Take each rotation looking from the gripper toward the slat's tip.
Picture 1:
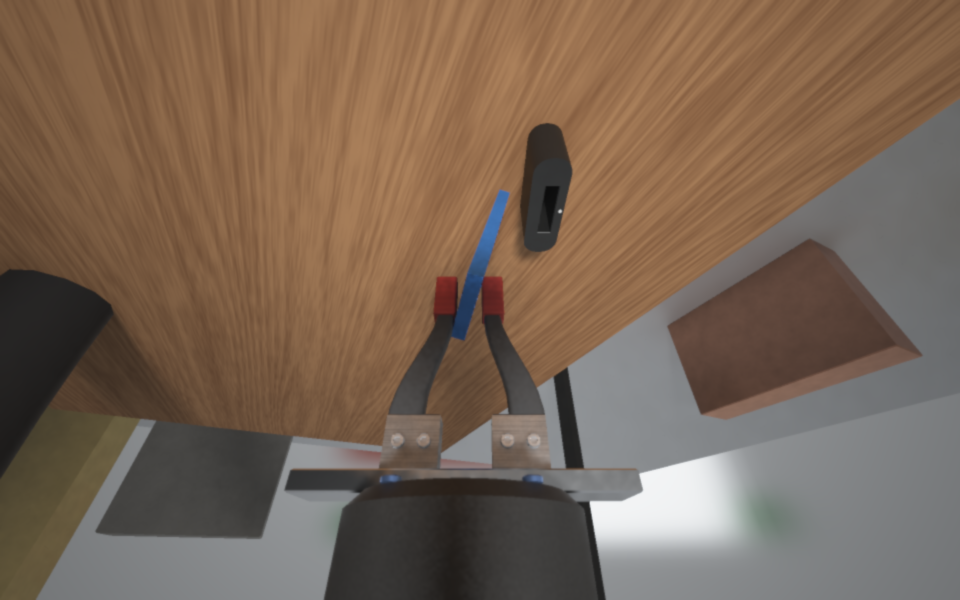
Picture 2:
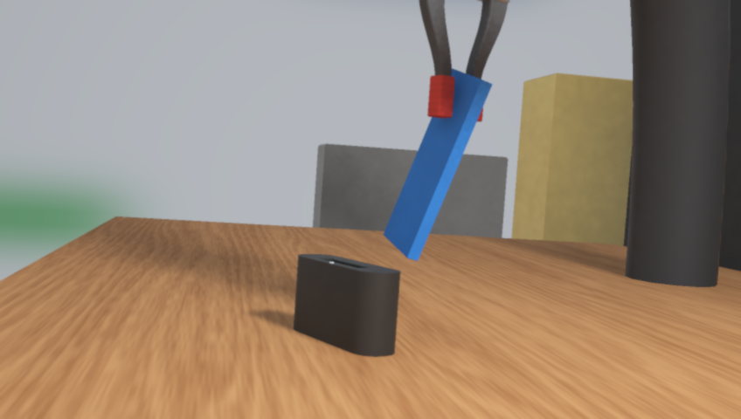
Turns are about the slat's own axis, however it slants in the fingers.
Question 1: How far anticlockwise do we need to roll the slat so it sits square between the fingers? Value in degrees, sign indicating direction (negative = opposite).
14
